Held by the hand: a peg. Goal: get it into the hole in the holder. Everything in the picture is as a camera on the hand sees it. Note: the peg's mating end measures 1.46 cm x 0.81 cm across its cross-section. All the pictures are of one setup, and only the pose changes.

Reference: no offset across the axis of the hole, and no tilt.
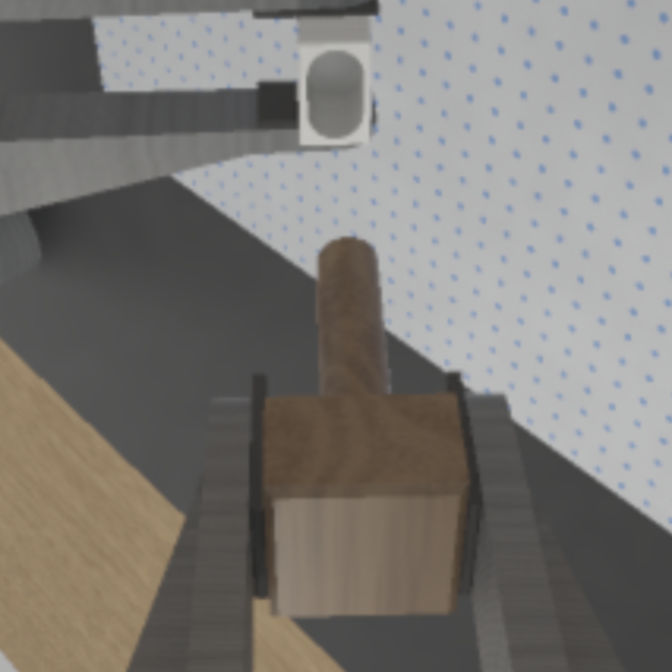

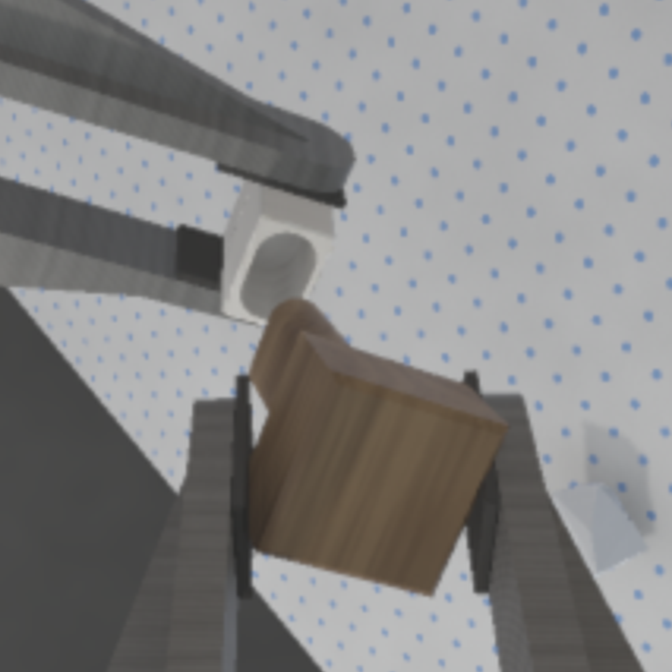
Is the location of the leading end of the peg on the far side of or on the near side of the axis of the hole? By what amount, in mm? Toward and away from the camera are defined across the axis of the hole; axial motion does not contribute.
near side, 1.9 mm
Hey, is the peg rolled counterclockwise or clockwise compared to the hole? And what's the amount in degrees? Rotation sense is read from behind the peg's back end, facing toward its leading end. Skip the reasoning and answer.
clockwise, 3°
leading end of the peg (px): (287, 348)
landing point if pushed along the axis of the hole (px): (283, 266)
